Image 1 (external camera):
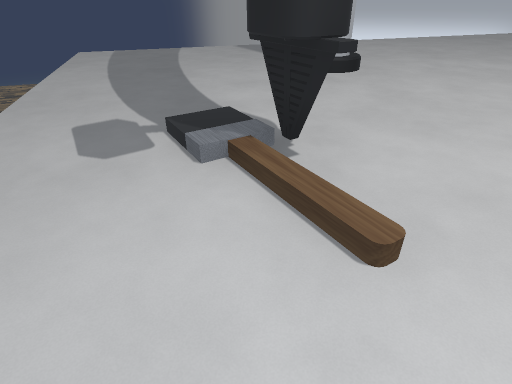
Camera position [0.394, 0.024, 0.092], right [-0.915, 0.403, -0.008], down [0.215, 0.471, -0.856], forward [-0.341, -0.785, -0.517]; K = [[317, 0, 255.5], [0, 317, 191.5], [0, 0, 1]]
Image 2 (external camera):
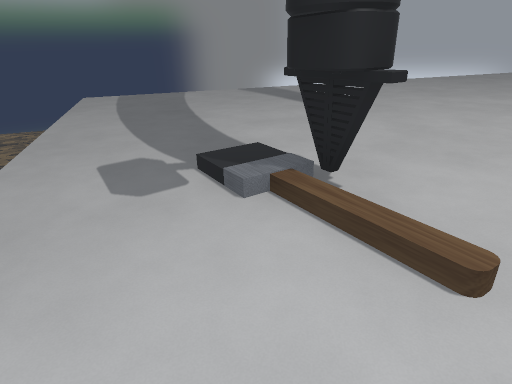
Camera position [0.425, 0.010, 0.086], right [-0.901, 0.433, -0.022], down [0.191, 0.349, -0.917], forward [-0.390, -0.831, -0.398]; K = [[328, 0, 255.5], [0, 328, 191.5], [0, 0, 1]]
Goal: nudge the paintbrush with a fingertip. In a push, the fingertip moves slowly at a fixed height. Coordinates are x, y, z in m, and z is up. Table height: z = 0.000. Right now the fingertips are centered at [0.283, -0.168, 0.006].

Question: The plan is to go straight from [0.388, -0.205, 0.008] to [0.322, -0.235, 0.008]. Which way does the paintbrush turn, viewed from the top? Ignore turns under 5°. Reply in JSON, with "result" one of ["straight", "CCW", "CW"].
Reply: {"result": "CW"}
